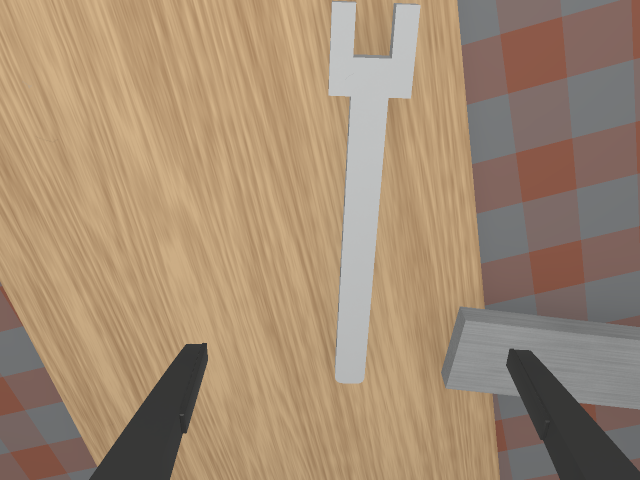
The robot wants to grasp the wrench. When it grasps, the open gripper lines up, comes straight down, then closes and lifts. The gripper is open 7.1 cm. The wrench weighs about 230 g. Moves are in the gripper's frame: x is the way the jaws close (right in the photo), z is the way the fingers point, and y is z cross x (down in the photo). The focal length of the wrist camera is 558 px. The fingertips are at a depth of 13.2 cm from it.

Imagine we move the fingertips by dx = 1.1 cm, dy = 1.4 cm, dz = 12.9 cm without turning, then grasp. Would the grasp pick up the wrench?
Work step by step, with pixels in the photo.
Open fingertips: [285, 202] and [441, 205]
Their height above the table: 0.3 cm
Way in: clear.
The fingers overlap it by 0.6 cm from their tips.
Width at the pads: 1.4 cm
Once gripped, the pads press on it head-on.
Weight: about 230 g
Center of mass: [361, 202], 0.1 cm horizontally from the middle of where it's gripped
The pads can hold that.
Answer: Yes.
